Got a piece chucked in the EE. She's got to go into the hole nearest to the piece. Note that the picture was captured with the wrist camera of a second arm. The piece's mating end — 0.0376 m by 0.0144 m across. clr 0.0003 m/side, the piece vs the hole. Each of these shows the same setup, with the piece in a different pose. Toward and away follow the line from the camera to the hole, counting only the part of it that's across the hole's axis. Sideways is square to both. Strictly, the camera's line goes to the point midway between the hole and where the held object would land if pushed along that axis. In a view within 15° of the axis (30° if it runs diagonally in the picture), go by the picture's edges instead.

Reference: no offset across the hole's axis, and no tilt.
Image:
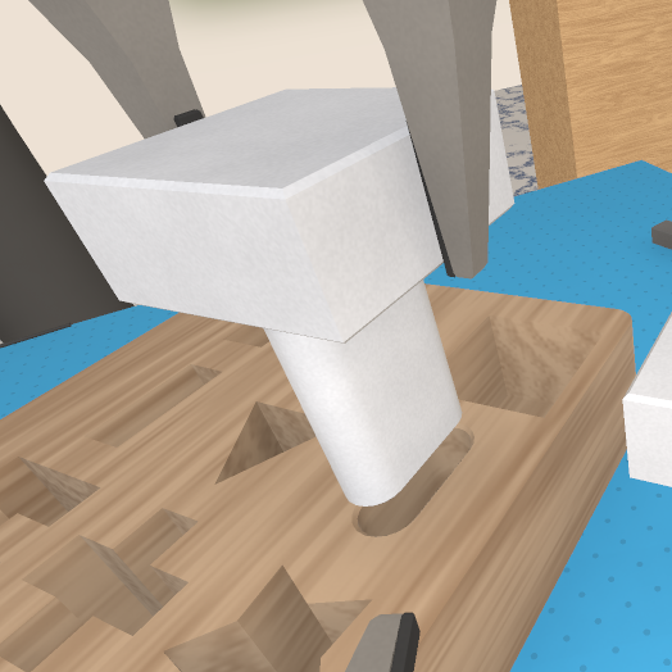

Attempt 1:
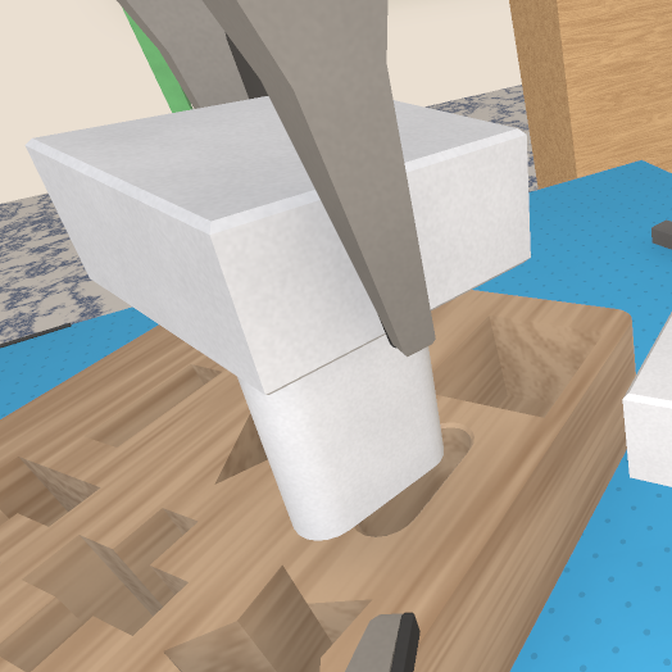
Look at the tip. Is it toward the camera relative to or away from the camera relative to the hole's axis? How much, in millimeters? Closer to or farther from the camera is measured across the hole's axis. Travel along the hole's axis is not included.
toward, 9.0 mm

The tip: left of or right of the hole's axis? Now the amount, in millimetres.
left, 9.9 mm

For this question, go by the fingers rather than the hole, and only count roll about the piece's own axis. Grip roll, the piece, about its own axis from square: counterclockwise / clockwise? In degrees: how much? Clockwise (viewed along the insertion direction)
counterclockwise, 16 deg

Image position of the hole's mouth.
(416, 474)

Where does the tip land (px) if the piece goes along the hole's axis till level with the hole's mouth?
(386, 514)

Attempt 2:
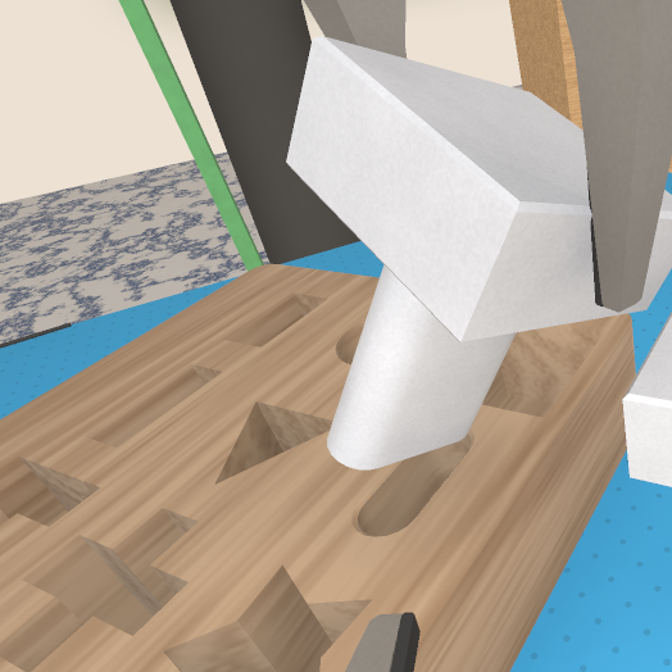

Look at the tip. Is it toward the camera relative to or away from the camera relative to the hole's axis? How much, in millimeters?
away, 0.1 mm

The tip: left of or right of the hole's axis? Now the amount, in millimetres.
left, 0.1 mm

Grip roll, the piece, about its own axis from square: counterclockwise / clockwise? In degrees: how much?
counterclockwise, 9 deg

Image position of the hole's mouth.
(416, 474)

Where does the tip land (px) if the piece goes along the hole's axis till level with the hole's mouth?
(416, 474)

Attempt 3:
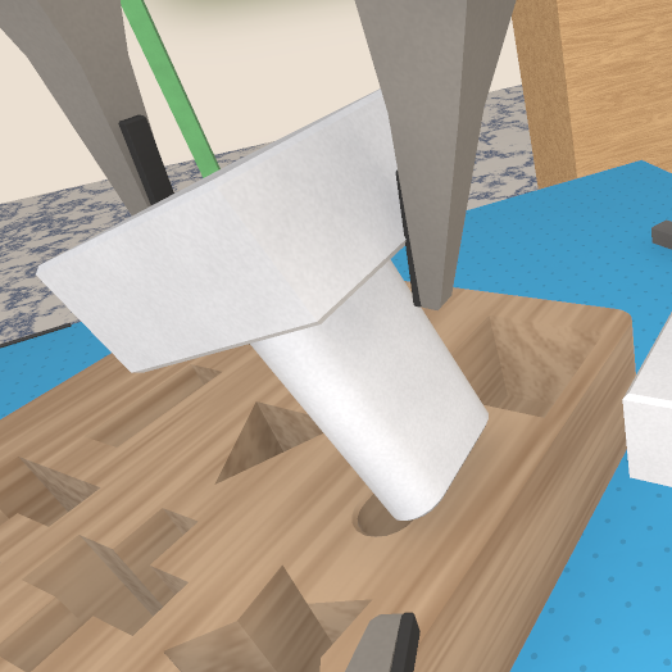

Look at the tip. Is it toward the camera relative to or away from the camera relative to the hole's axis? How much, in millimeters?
toward, 5.5 mm

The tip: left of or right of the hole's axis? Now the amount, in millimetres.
right, 7.4 mm

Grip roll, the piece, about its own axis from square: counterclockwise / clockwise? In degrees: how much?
0 deg

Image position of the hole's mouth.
(416, 474)

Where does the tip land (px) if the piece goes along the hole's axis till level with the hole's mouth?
(450, 477)
